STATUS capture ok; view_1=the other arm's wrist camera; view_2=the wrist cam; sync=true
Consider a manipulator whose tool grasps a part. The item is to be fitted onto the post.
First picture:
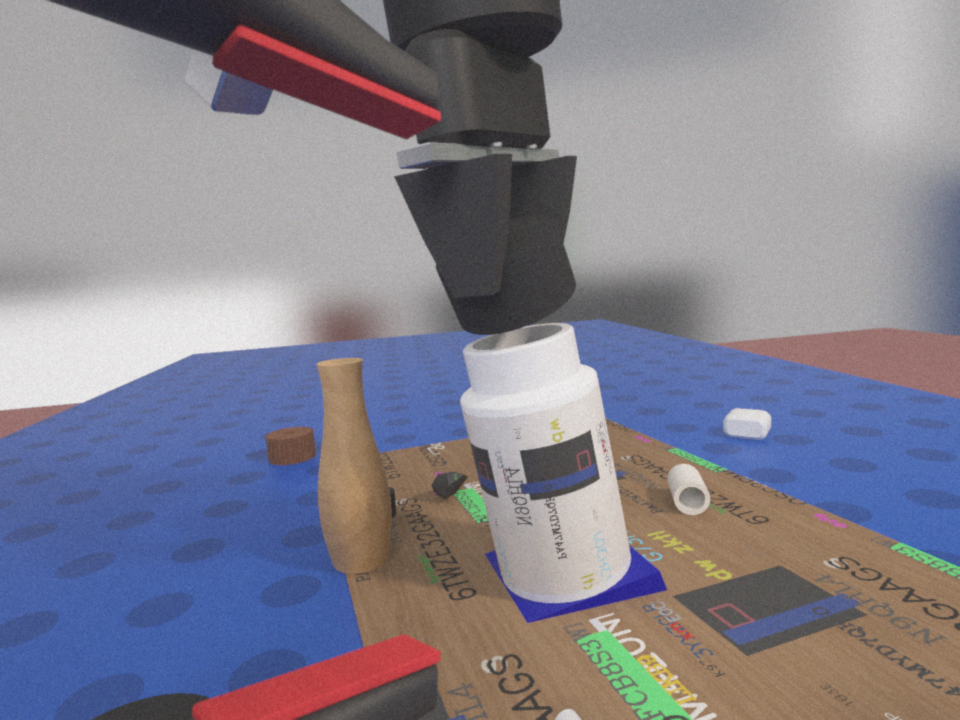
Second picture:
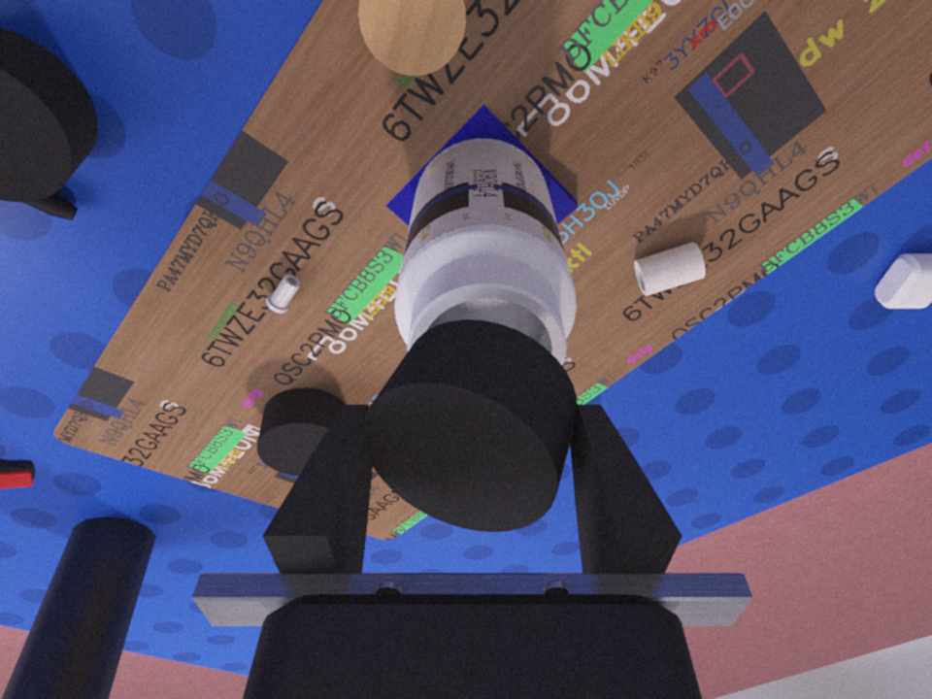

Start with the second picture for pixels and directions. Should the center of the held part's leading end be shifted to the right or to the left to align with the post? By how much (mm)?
0.2 mm right
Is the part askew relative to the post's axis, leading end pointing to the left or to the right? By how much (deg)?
18.3° right
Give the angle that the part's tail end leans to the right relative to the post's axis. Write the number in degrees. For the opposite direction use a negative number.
-18.3
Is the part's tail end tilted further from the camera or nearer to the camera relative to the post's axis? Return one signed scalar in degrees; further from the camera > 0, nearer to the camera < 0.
-1.1
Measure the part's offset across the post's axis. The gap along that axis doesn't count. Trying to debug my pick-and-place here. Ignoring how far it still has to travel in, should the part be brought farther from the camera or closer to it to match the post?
Closer
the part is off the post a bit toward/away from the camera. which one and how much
away, 3.5 mm
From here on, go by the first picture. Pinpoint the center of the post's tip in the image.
x=517, y=337
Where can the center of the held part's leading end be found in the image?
x=517, y=301
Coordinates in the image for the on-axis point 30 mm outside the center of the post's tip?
x=503, y=270
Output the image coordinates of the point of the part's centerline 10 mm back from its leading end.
x=509, y=281
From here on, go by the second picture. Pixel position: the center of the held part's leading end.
x=487, y=395
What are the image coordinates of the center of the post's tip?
x=486, y=353
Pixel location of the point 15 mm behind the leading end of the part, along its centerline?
x=471, y=429
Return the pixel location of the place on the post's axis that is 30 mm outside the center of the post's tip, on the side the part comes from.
x=489, y=421
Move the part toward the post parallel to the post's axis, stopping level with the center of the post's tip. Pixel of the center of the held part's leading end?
x=486, y=362
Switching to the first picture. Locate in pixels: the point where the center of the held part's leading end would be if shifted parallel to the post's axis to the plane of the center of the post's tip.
x=524, y=336
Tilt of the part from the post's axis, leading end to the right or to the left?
right
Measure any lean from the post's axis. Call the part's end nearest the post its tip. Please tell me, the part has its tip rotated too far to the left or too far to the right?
Too far to the right.
